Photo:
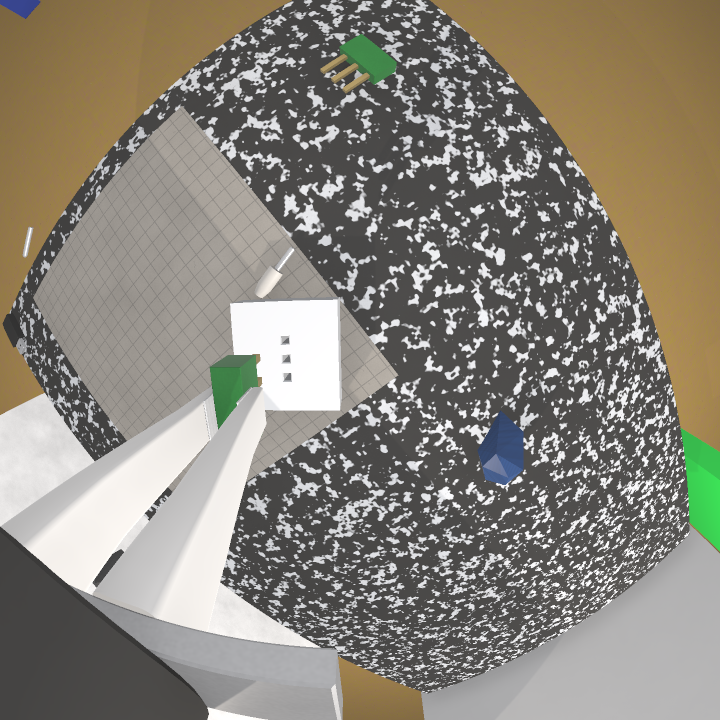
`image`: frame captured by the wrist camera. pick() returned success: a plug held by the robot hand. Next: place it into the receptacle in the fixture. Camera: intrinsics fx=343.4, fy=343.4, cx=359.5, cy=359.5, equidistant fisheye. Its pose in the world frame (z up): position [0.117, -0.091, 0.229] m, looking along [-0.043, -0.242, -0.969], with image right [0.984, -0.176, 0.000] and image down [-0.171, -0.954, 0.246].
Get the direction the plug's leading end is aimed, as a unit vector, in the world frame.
[0.00, 0.00, -1.00]

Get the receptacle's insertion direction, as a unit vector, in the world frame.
[0.00, 0.00, -1.00]

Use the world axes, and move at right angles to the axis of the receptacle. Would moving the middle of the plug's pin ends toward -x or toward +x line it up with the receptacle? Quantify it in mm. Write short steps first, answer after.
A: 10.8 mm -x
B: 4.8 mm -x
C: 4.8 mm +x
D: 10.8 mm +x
Move to the right ≈ 4.9 mm, along [0.98, -0.18, 0.00]
Move toward the bottom of the picture ≈ -0.2 mm, along [-0.18, -0.98, 0.00]
x: 4.9 × 0.98 + -0.2 × -0.18 = 4.8 mm
Final answer: C

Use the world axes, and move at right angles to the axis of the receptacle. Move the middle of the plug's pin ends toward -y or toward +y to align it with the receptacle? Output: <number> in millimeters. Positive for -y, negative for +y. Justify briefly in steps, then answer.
Move to the right ≈ 4.9 mm, along [0.98, -0.18, 0.00]
Move toward the bottom of the picture ≈ -0.2 mm, along [-0.18, -0.98, 0.00]
y: 4.9 × -0.18 + -0.2 × -0.98 = -0.7 mm
Final answer: 0.7

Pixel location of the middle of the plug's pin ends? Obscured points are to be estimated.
x=258, y=380

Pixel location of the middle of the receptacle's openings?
x=285, y=358

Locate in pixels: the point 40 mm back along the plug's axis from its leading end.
x=231, y=410

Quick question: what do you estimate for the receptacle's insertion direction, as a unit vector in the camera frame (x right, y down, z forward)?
[0.00, -0.25, 0.97]

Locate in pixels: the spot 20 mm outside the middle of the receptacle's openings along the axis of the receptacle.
x=278, y=367

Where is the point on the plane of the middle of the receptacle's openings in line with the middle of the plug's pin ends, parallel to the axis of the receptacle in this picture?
x=278, y=359

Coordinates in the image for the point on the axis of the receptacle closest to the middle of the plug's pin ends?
x=267, y=380

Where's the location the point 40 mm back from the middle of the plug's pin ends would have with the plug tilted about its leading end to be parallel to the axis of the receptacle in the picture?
x=231, y=410

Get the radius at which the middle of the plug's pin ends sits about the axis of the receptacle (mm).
4.9 mm
